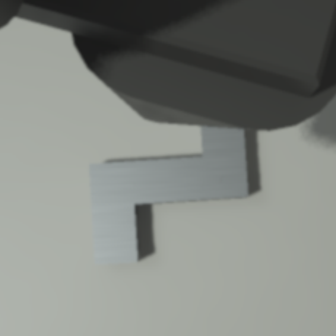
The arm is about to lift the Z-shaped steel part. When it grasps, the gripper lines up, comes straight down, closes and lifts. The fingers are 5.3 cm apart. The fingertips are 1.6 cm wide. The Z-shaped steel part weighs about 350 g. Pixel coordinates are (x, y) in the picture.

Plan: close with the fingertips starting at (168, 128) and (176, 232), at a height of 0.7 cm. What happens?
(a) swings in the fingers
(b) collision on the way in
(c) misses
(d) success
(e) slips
d
